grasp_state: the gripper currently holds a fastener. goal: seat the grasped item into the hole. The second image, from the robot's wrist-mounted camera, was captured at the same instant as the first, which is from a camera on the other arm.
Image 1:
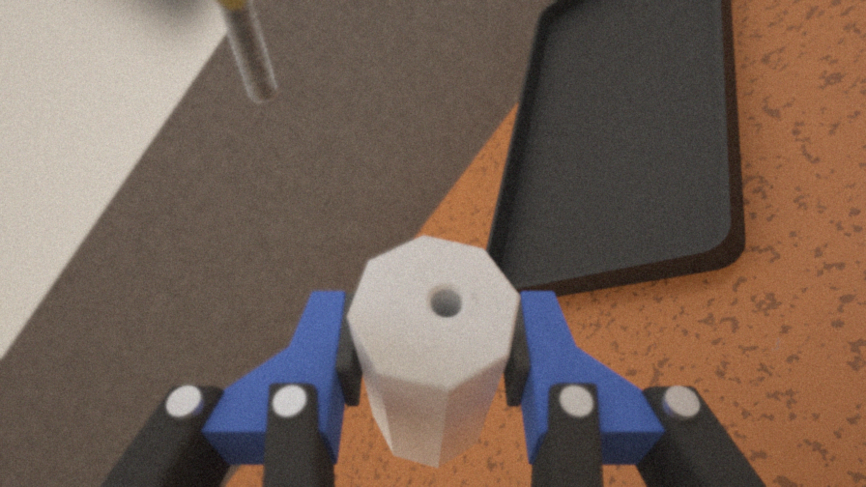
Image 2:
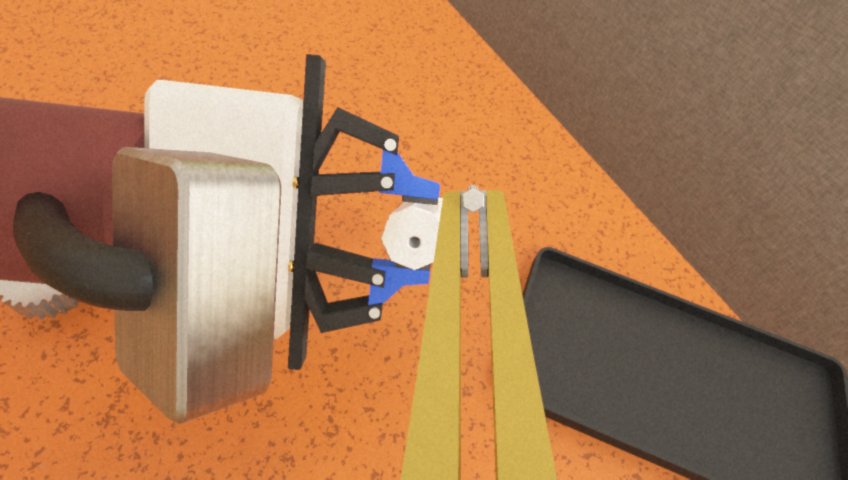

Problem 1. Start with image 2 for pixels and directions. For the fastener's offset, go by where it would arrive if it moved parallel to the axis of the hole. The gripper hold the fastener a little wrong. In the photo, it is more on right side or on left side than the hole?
Right side
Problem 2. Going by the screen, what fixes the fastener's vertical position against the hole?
Bring it lower
